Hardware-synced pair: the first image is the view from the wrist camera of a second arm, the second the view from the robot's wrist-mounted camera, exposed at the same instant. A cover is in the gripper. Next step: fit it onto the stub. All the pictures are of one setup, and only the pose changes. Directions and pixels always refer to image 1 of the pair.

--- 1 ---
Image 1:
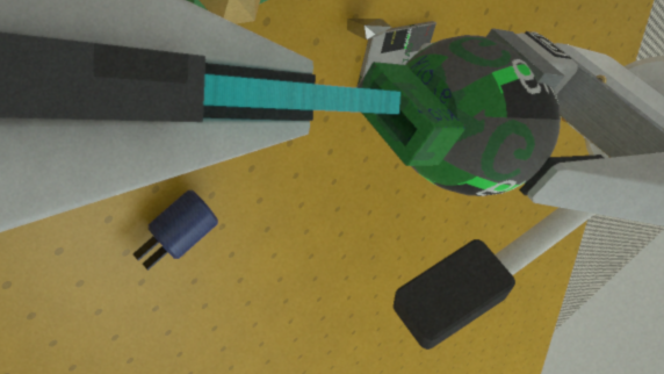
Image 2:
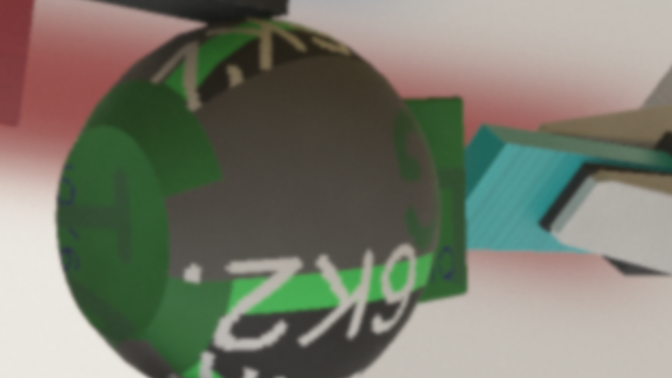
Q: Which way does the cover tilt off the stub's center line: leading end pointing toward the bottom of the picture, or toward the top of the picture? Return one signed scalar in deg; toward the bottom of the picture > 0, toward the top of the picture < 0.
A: 0.6
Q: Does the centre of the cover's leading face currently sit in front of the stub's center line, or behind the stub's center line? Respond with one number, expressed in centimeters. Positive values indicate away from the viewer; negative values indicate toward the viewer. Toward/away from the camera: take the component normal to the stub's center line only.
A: -0.04
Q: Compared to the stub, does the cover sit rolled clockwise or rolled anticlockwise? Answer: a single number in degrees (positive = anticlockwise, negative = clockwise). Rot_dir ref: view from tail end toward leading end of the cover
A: 37.0
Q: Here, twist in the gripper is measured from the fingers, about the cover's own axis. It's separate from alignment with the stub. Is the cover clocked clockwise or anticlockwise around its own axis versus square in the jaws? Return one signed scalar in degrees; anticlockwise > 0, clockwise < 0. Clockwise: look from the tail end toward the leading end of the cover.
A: -0.4
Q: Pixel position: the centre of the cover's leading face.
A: x=389, y=112

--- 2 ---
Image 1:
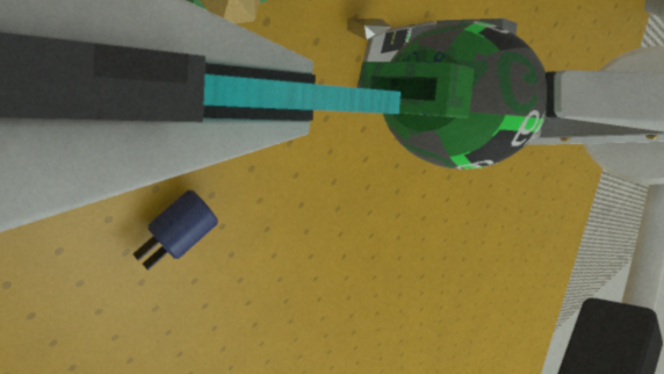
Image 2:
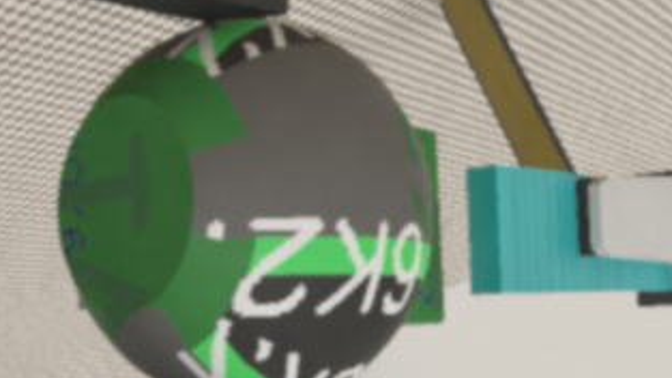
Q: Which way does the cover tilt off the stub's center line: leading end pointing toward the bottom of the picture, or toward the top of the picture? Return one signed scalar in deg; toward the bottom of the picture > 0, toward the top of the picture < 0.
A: -1.3
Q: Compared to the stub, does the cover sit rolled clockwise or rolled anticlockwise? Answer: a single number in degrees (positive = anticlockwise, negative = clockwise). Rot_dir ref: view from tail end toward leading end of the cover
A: 1.3
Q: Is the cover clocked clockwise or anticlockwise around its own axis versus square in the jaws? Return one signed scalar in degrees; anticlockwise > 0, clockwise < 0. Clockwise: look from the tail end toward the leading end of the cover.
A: 7.2
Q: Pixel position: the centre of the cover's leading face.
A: x=401, y=87

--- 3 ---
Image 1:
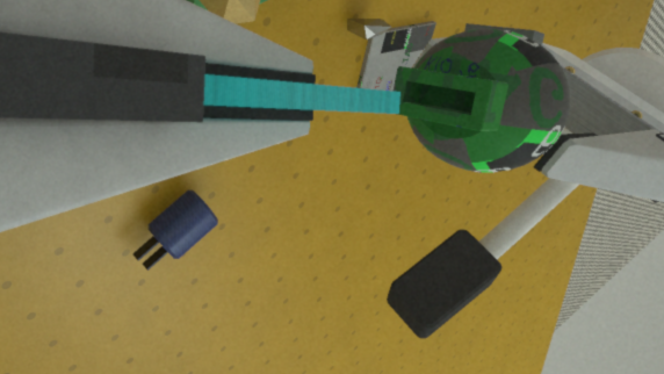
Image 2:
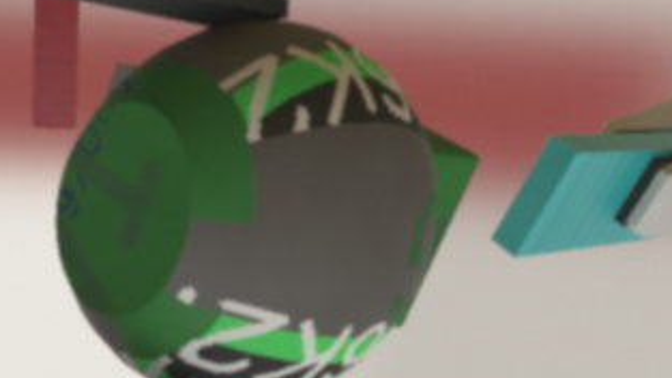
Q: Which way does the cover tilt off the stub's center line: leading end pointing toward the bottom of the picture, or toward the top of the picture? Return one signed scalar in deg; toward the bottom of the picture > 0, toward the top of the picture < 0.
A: 0.2
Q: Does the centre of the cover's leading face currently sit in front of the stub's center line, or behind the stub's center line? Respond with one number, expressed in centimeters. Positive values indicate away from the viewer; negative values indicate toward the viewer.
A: -0.47
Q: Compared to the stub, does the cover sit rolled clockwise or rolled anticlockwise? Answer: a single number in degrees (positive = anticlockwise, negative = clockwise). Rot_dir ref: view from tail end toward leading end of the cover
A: 7.8
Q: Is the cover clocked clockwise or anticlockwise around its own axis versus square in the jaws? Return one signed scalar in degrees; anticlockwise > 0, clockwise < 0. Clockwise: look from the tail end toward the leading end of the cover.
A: -25.6
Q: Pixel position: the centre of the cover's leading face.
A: x=437, y=97

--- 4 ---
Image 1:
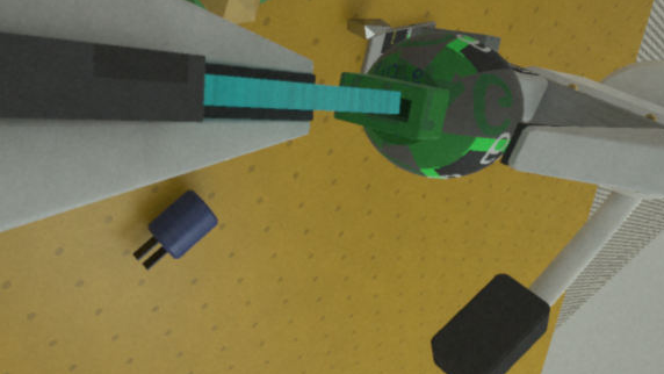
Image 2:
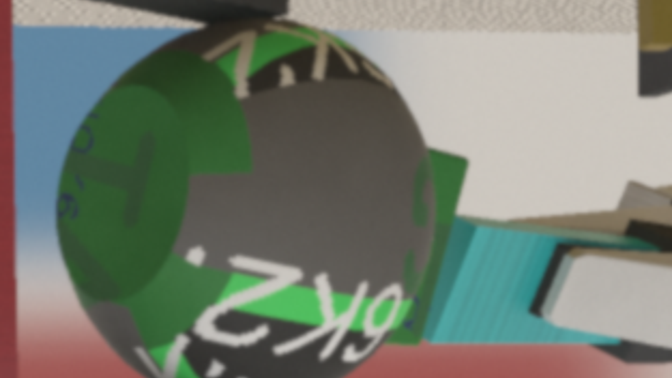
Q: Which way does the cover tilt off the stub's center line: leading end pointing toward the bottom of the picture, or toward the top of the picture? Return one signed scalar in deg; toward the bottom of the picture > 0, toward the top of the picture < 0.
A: 1.2
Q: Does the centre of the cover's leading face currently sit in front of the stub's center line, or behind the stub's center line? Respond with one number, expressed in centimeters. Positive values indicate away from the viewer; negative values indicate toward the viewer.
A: 0.51
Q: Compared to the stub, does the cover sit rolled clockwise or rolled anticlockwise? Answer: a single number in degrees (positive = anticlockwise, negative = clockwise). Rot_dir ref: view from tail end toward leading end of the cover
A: 9.0
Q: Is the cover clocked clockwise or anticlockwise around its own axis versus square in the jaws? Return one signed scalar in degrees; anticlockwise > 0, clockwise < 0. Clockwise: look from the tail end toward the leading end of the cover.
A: -11.4
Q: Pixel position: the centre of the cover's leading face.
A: x=377, y=104

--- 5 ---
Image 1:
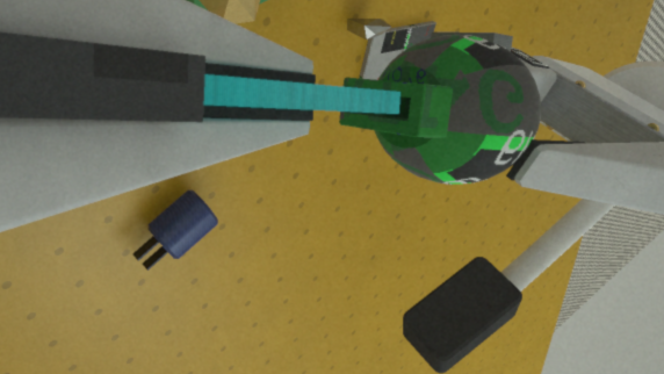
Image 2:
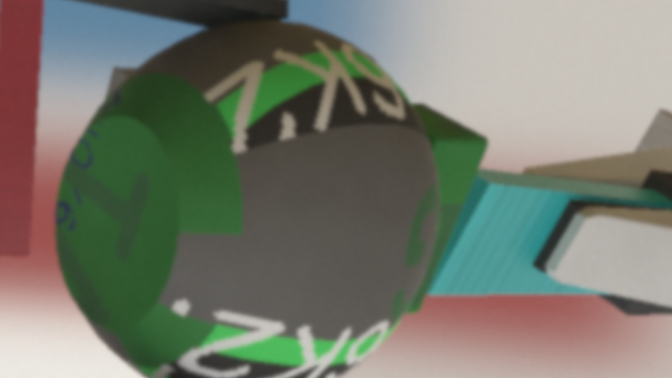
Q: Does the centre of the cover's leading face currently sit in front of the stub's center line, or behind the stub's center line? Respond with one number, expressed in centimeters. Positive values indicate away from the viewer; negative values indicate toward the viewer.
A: 0.36
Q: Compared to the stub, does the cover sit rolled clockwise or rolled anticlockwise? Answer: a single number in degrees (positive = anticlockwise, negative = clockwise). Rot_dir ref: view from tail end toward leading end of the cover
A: 3.7
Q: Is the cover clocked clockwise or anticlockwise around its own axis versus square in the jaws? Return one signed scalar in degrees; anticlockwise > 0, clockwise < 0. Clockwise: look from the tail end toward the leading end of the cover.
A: -25.9
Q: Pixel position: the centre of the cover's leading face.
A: x=378, y=105

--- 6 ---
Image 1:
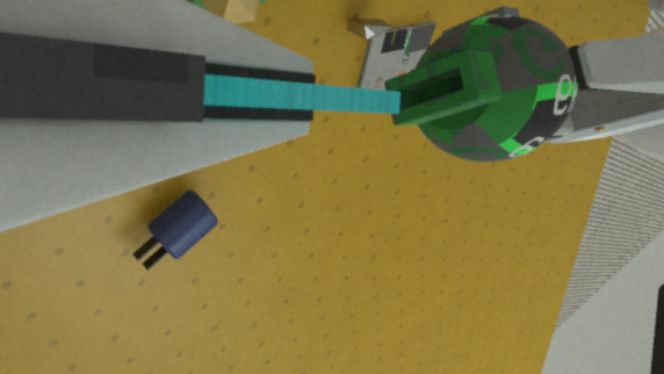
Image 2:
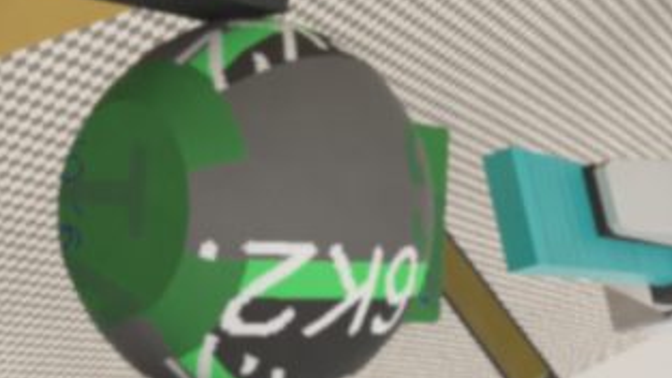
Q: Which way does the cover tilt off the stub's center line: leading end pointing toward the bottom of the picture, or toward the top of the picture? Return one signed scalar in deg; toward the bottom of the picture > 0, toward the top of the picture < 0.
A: 2.9
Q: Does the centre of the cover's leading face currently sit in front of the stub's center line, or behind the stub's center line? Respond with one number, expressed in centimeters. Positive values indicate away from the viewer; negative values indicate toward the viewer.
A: -0.25
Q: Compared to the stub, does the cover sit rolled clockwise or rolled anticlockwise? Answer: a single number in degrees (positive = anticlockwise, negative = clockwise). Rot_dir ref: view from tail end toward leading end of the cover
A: -18.2
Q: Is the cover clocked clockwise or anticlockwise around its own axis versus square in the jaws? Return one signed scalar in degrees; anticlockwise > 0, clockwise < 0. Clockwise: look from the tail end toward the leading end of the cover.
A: 0.0
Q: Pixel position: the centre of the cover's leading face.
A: x=428, y=89
